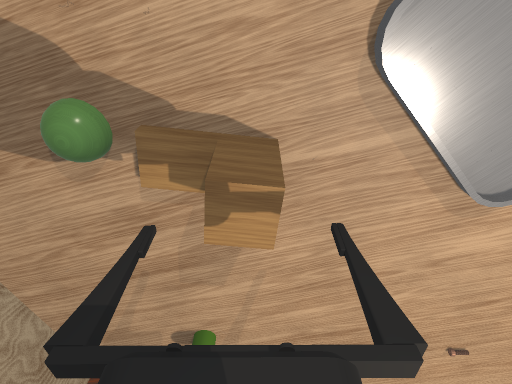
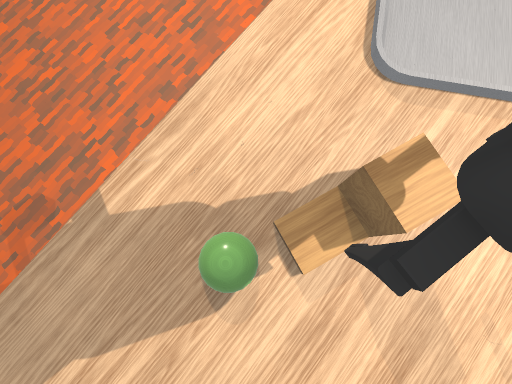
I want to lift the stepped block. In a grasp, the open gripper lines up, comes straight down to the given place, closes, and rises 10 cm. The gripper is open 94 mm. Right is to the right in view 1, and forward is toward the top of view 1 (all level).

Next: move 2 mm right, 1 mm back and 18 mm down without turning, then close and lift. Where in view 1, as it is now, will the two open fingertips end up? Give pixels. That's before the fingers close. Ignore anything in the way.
(168, 209) and (327, 207)

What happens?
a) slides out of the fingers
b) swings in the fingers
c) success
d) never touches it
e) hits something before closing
c
